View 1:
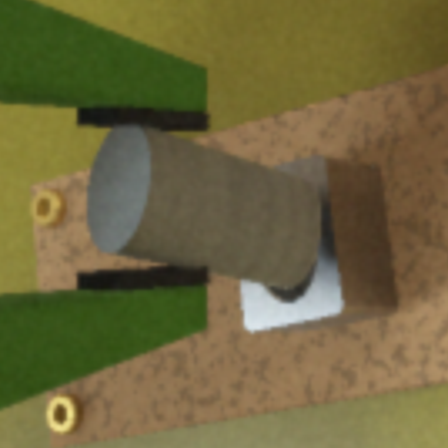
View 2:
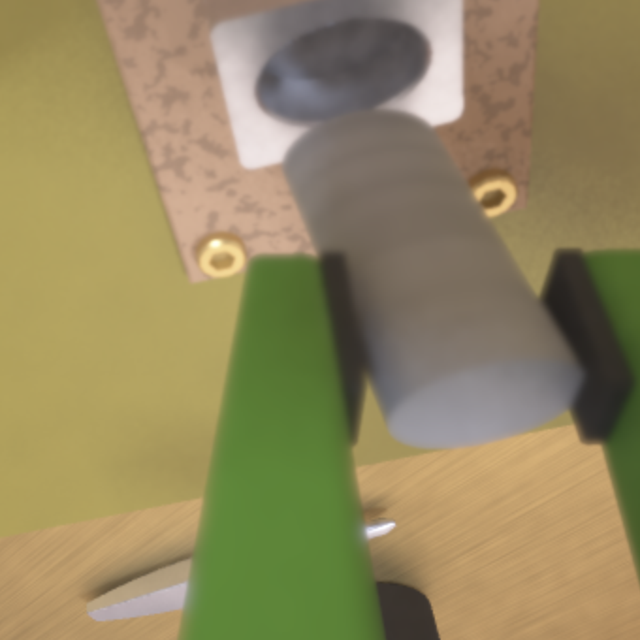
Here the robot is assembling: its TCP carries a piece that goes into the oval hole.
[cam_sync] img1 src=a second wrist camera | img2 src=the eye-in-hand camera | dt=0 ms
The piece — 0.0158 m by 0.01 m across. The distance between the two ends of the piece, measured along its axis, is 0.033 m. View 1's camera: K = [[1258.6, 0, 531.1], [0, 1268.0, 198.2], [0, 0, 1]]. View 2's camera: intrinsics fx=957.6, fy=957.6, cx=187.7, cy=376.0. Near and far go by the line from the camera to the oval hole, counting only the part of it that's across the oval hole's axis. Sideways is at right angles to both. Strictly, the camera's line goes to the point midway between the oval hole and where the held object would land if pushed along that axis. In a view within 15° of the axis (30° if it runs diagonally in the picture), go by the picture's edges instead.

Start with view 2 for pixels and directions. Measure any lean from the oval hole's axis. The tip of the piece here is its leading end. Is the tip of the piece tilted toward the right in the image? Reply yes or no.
no
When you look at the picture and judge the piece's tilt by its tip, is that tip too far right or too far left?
The tip is too far left.
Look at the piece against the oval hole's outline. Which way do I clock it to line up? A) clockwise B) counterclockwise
B
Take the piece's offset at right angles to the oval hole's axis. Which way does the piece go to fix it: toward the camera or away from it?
Toward the camera, 5.5 mm.
